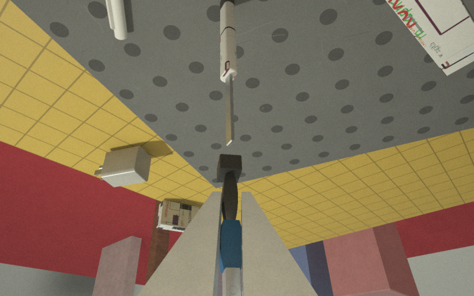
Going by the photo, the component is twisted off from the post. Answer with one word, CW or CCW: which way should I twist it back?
CW
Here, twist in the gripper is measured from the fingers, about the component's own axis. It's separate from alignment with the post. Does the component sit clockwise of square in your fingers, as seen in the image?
Yes
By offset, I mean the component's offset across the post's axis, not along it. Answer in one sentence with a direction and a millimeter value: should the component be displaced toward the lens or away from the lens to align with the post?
It should be displaced 6.0 mm toward the lens.
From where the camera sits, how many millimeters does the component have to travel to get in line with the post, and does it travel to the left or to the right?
1.0 mm, to the right
